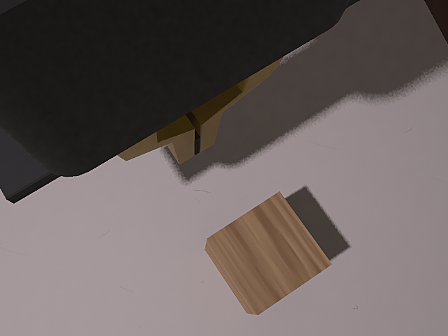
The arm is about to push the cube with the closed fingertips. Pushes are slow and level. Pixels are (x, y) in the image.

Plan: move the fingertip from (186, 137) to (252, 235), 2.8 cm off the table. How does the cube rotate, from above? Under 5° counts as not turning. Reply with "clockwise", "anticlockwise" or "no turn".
no turn
